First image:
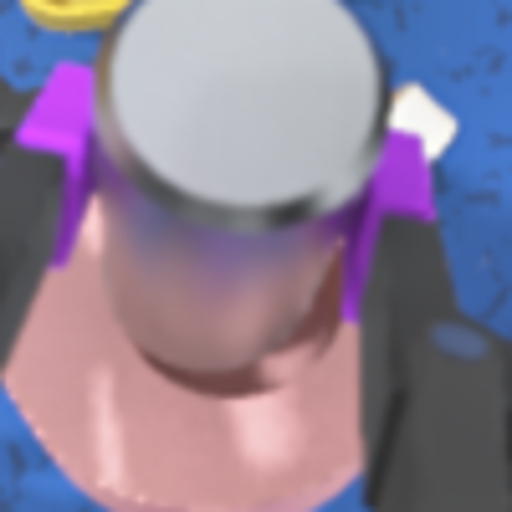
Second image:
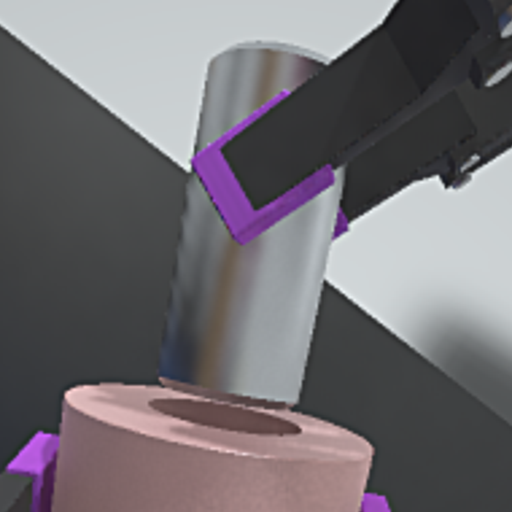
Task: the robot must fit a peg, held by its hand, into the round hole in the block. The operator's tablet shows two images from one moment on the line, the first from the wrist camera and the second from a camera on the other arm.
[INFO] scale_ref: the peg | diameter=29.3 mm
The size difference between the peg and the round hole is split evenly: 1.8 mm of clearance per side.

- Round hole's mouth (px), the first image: (233, 282)
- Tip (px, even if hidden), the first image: (209, 269)
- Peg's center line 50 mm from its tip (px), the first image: (237, 126)
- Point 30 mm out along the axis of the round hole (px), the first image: (234, 208)
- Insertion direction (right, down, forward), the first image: [-0.06, 0.42, 0.91]
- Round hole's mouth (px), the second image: (225, 415)
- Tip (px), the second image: (225, 397)
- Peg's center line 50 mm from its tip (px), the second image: (274, 138)
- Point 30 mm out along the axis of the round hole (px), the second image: (252, 268)
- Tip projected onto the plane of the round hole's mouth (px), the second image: (221, 417)
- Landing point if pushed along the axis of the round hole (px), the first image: (209, 278)
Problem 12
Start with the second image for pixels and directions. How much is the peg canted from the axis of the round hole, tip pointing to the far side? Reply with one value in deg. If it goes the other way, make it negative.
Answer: -4
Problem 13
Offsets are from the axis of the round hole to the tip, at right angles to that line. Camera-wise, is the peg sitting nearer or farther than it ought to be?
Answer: nearer
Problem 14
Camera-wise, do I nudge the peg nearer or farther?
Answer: farther
